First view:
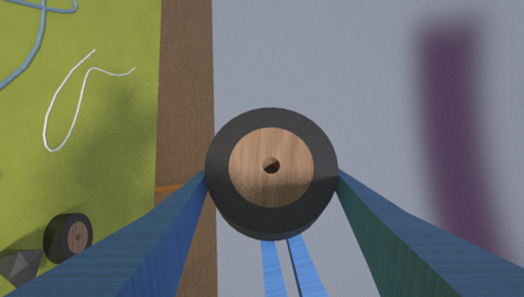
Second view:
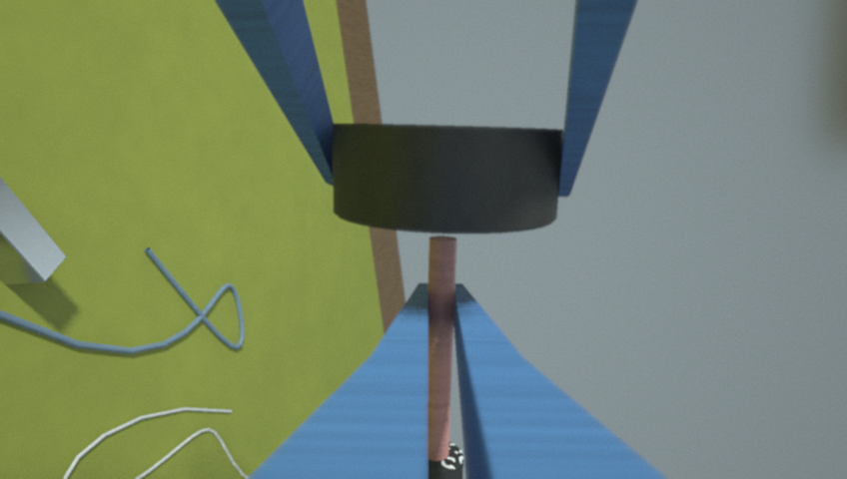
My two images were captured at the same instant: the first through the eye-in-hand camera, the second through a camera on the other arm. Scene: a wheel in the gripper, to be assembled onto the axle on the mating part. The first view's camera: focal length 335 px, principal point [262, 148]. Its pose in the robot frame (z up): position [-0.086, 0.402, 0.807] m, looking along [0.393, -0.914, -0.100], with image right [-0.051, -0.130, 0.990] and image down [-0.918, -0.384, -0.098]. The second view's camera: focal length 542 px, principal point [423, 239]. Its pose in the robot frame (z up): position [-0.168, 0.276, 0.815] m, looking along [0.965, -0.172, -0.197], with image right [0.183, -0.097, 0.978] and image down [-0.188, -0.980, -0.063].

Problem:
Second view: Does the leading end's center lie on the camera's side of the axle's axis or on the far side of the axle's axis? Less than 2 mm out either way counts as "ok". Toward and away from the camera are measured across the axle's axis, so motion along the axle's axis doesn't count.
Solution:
ok
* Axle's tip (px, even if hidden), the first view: [270, 185]
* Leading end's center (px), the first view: [270, 181]
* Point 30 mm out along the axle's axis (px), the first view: [271, 162]
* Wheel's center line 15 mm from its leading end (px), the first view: [270, 170]
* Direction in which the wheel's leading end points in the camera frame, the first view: [0.00, 0.39, 0.92]
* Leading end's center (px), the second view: [443, 214]
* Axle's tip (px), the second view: [443, 238]
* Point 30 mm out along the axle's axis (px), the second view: [447, 110]
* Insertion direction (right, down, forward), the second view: [-0.03, 0.98, 0.20]
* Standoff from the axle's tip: 5.9 mm
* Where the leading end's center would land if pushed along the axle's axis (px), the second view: [443, 238]
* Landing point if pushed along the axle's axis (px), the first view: [270, 185]
